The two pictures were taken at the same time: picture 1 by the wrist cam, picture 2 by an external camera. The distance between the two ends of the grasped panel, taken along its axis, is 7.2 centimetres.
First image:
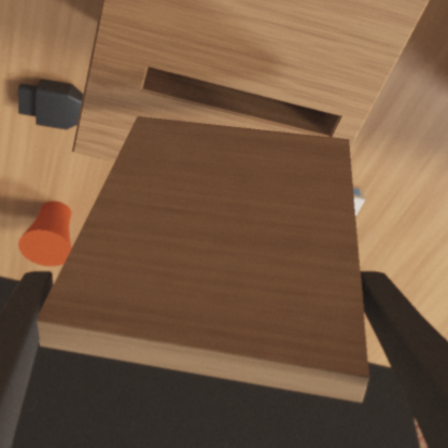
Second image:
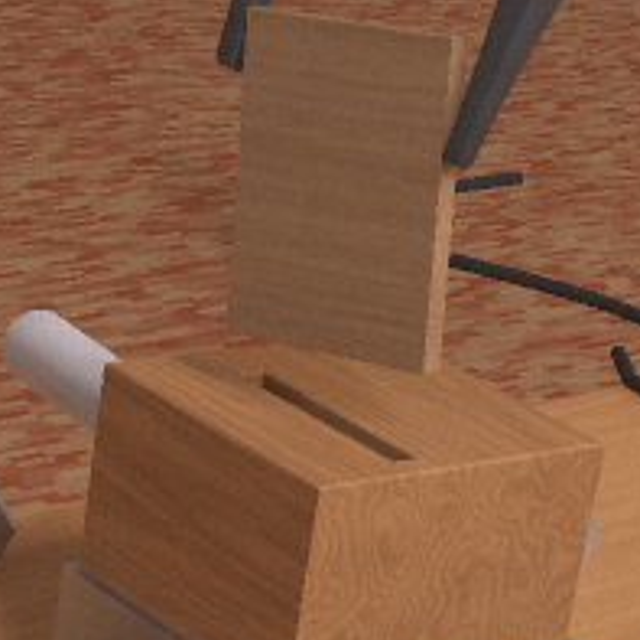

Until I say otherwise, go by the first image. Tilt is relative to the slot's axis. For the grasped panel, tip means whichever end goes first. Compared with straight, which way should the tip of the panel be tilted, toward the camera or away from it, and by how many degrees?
Toward the camera, 4°
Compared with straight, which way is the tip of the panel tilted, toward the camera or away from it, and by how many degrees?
Away from the camera, 4°
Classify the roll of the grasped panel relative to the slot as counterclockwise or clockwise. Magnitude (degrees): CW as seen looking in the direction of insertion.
14 degrees counterclockwise
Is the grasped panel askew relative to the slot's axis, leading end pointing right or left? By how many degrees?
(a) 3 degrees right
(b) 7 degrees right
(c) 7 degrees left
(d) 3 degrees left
b
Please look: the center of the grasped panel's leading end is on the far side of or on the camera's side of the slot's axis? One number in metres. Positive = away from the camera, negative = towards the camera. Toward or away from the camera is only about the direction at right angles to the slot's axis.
+0.0010
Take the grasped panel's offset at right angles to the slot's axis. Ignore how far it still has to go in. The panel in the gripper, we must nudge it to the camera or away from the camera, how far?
To the camera, 1.0 mm.
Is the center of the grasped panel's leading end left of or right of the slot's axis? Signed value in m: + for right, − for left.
-0.0010
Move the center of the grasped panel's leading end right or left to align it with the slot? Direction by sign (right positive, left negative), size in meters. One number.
+0.0010
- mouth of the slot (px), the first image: (241,103)
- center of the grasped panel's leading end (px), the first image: (239,137)
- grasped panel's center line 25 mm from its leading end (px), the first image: (228,193)
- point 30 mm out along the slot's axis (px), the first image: (245,168)
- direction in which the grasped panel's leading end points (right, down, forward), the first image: [0.20, -0.53, 0.82]
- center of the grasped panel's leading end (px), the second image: (330,351)
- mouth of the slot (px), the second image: (326,414)
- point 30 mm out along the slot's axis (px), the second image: (347,288)
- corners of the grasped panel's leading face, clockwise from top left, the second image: (226,331), (243,328), (438,371), (423,374)
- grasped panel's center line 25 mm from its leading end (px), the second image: (339,239)
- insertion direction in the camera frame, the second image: [-0.19, 0.91, 0.38]
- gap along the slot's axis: 0.0151 m
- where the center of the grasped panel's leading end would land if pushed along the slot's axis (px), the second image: (320,414)
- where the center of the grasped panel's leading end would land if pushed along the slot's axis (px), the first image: (237,106)
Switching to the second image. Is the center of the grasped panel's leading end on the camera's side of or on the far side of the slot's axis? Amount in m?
0.0005 m to the camera's side
